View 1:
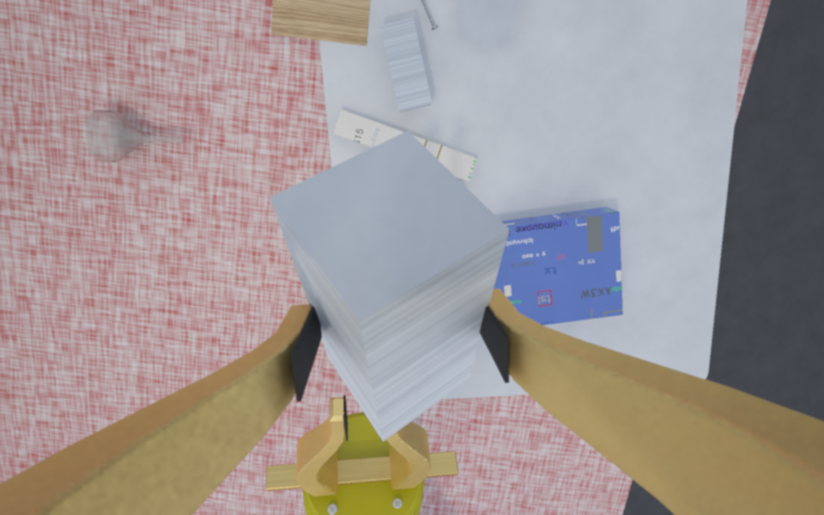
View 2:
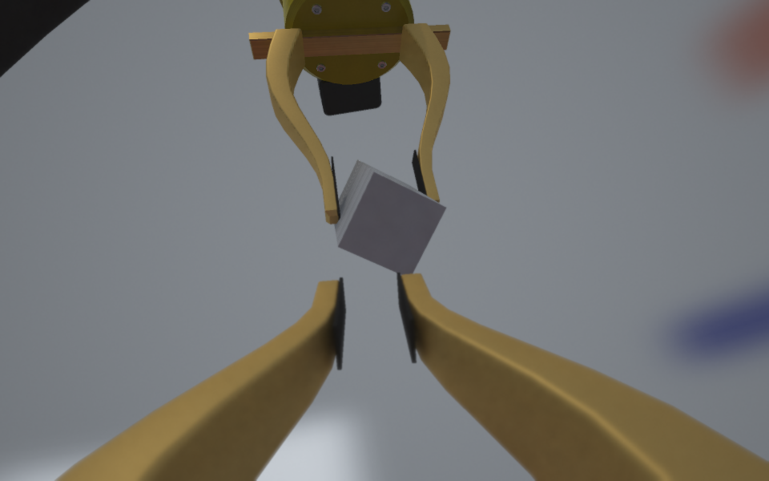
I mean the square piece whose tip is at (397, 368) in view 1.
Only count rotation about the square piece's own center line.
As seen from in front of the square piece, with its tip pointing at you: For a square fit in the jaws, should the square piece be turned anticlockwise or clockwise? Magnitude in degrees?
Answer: anticlockwise, 30°

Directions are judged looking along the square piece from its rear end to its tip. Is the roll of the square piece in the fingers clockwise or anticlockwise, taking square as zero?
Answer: anticlockwise

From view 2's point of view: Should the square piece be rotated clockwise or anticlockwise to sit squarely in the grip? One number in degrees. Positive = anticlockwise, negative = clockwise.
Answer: 30

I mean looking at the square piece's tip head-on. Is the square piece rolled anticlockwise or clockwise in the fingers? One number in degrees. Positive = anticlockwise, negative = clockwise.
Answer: -30
